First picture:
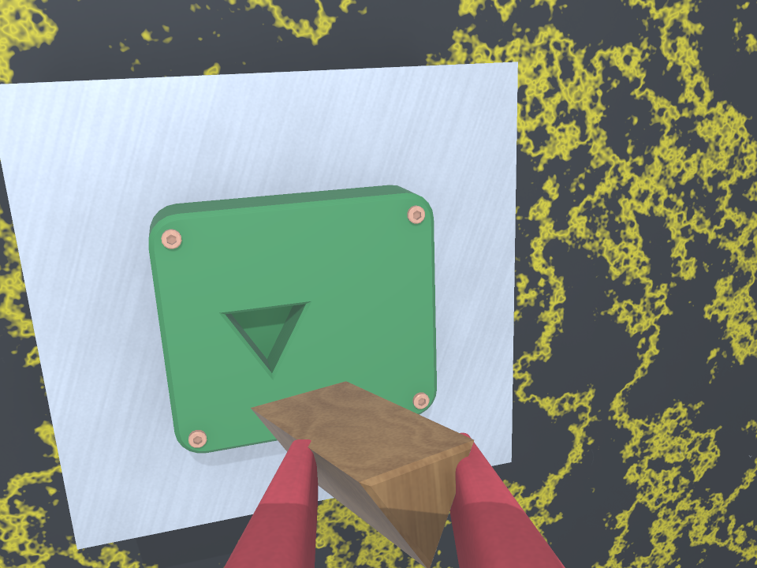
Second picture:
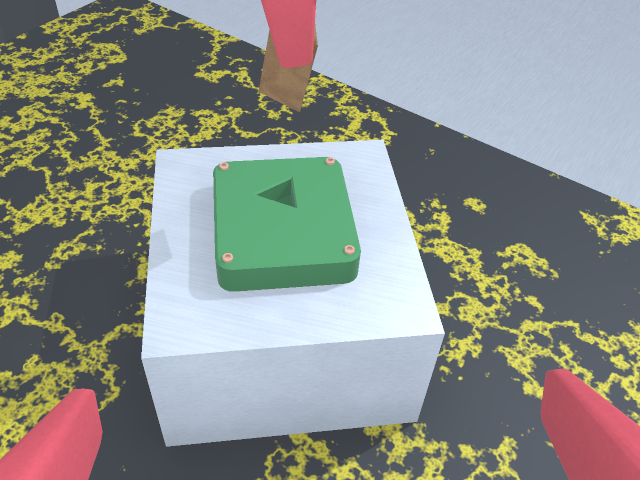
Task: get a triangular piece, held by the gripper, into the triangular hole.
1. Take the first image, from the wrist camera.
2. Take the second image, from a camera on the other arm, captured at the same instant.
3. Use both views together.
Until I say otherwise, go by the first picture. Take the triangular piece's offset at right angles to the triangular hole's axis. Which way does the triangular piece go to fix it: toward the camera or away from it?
Away from the camera, 1.9 mm.
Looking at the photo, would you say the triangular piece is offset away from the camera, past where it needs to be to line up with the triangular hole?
No
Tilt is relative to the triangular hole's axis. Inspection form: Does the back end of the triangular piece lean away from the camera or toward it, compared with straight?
The back end leans 3° toward the camera.
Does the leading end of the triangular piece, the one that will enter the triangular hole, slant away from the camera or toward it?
away
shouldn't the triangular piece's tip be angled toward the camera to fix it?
yes
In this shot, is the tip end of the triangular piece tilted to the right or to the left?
It's tilted to the left.
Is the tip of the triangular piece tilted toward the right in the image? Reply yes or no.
no
